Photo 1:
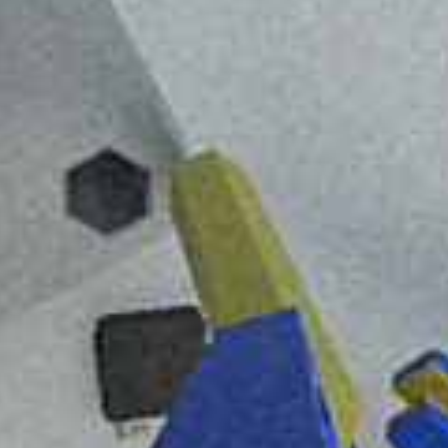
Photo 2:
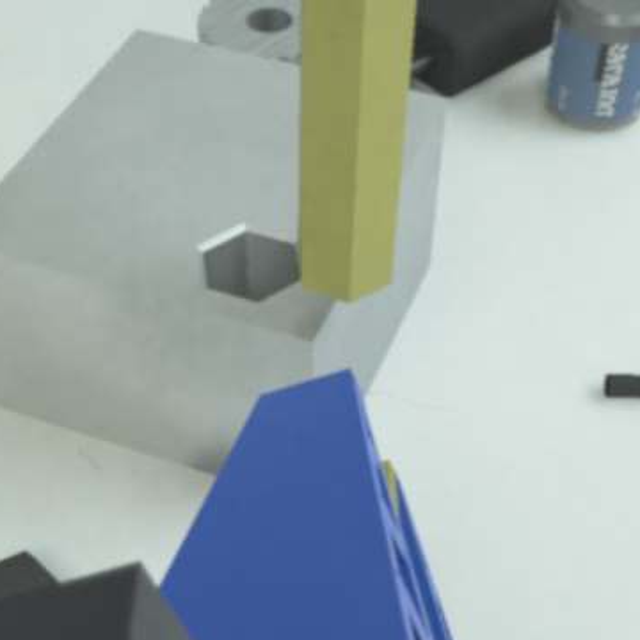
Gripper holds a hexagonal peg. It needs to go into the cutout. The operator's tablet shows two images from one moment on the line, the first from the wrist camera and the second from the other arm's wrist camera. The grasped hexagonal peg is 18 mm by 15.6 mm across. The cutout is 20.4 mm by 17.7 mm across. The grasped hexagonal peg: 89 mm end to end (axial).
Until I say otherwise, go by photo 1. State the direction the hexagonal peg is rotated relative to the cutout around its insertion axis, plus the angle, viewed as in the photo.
clockwise, 4°
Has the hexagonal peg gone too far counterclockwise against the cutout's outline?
No
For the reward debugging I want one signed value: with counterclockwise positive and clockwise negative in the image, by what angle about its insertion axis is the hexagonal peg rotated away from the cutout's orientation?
-4°
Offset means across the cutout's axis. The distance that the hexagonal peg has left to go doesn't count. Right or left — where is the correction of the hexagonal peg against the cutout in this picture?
Left
